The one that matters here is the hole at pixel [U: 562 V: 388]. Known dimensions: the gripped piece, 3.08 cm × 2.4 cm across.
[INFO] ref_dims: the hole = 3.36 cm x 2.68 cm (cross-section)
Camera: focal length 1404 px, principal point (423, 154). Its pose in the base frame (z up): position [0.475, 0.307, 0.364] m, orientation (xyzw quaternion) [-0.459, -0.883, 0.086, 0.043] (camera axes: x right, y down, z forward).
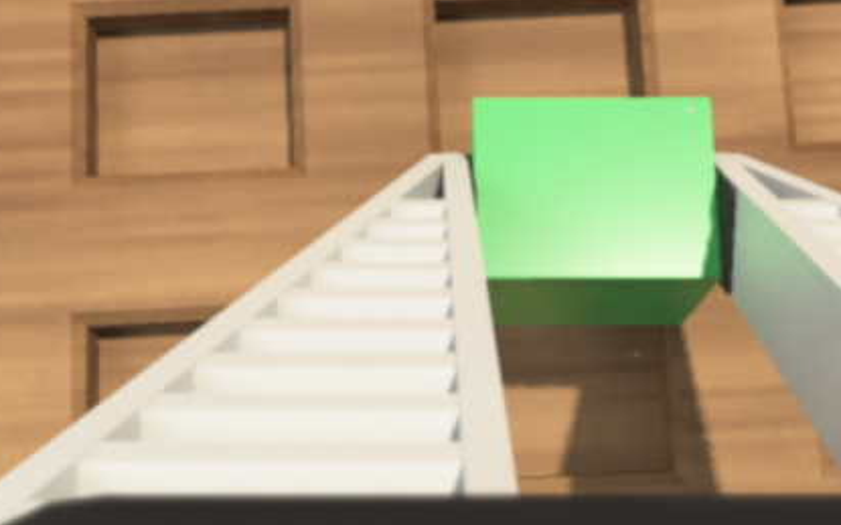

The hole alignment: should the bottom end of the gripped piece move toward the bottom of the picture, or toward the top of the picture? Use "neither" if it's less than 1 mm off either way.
down
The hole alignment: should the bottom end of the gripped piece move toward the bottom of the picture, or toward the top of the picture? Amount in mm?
down, 20.6 mm
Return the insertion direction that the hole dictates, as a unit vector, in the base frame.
[0.00, 0.00, -1.00]
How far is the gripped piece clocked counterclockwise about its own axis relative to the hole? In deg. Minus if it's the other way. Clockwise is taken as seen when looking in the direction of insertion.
-3
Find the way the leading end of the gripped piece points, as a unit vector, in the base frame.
[0.10, 0.07, -0.99]
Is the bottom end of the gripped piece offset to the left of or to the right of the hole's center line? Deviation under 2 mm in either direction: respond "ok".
ok
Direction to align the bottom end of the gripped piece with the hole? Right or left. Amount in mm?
left, 0.6 mm
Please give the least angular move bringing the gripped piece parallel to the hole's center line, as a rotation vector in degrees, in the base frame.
[-4, 6, 0]
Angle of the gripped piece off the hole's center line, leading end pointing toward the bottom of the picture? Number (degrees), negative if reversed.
7
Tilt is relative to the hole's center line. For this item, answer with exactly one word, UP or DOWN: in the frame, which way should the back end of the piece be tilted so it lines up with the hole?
DOWN
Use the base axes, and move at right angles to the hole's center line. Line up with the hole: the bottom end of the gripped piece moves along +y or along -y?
+y
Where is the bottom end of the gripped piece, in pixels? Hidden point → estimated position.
(572, 245)
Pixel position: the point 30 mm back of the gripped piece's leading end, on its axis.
(594, 187)
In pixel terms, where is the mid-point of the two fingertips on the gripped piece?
(584, 201)
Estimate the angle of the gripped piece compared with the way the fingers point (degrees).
31 deg
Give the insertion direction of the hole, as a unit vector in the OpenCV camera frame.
[0.00, 0.19, 0.98]
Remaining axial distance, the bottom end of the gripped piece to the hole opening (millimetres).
Hard to tell when looking along the axis: probably 0 to 16 mm. A side view would settle it.
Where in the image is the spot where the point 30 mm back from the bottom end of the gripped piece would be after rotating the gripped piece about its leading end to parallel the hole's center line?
(596, 215)
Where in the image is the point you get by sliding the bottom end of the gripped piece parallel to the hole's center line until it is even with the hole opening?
(564, 255)
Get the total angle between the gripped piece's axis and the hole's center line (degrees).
7 deg
